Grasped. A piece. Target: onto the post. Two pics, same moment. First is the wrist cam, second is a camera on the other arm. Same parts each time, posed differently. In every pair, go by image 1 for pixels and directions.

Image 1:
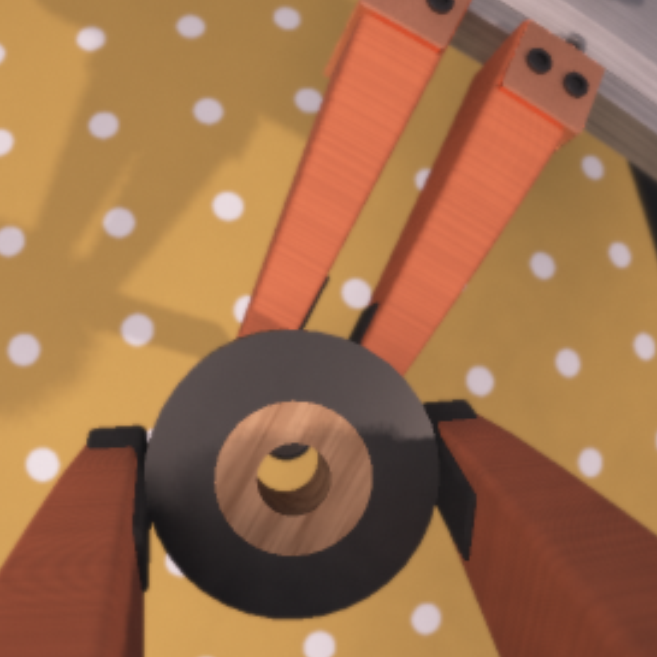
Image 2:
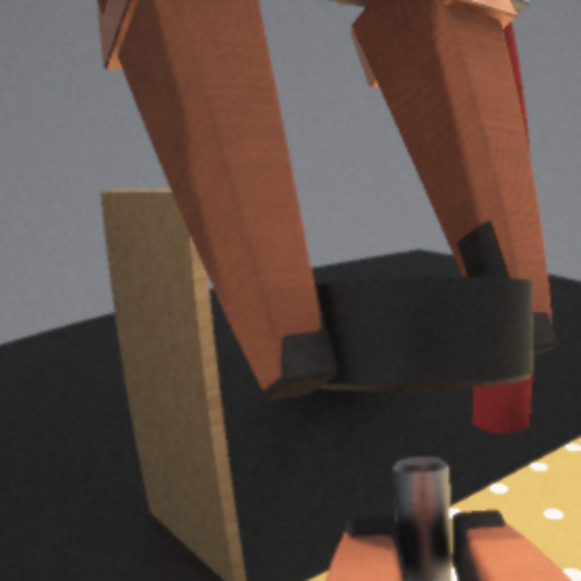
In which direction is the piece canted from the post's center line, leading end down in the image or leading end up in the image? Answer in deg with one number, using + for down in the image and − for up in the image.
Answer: 2
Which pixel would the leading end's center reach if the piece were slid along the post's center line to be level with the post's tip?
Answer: [279, 441]
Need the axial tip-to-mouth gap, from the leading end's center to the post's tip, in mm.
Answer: 12.7

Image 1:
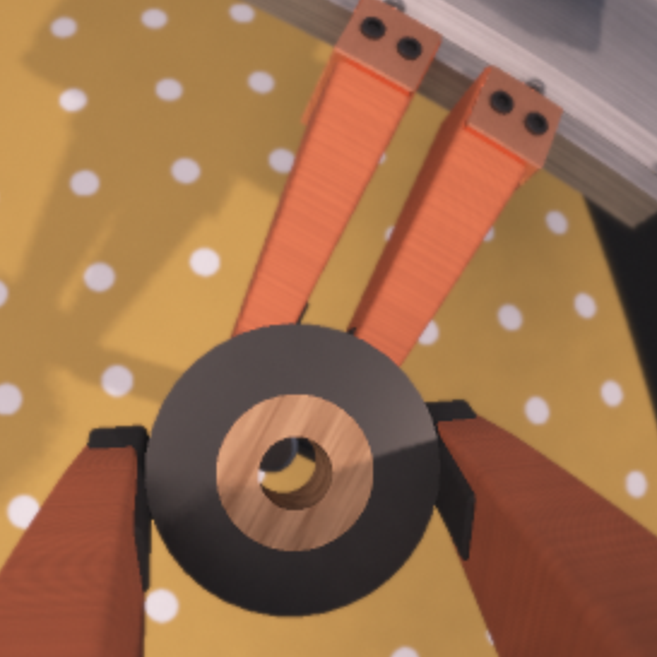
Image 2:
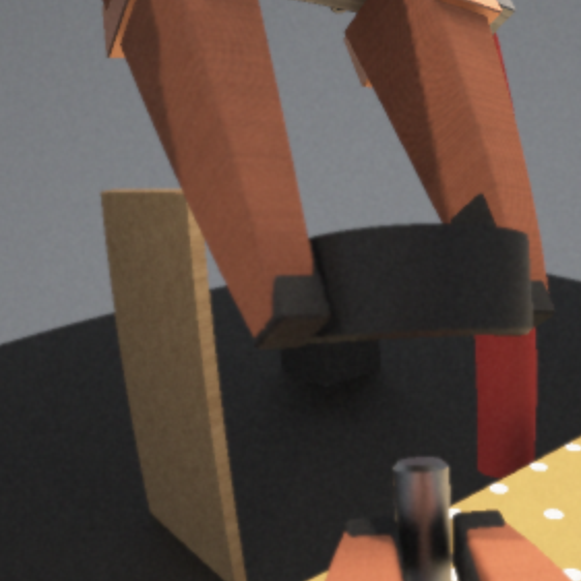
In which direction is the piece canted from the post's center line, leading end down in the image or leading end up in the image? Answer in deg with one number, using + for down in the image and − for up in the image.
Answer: 0
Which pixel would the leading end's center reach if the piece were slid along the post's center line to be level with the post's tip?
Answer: [271, 447]
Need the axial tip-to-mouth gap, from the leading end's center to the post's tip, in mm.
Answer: 18.9
